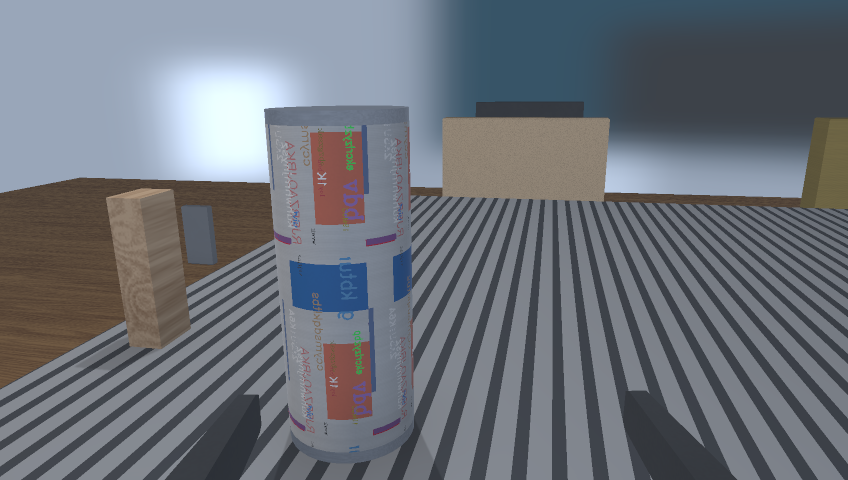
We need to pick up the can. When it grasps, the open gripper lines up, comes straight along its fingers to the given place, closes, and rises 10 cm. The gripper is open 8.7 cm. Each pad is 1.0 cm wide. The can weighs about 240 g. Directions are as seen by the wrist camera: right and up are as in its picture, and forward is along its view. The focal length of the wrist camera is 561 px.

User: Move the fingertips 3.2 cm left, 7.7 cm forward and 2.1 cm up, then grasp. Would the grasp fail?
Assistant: Yes

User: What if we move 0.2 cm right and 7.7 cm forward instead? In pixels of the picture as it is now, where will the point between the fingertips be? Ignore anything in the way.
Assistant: [439, 346]

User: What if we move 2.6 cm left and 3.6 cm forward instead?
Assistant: [354, 372]

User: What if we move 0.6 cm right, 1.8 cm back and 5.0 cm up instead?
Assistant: [475, 193]

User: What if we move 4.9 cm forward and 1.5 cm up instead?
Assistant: [437, 316]

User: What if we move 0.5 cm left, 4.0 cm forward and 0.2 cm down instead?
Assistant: [423, 374]

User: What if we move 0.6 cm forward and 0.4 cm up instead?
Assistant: [441, 385]

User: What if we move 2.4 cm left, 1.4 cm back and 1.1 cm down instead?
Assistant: [332, 479]

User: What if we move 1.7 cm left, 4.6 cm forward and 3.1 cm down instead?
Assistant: [383, 462]
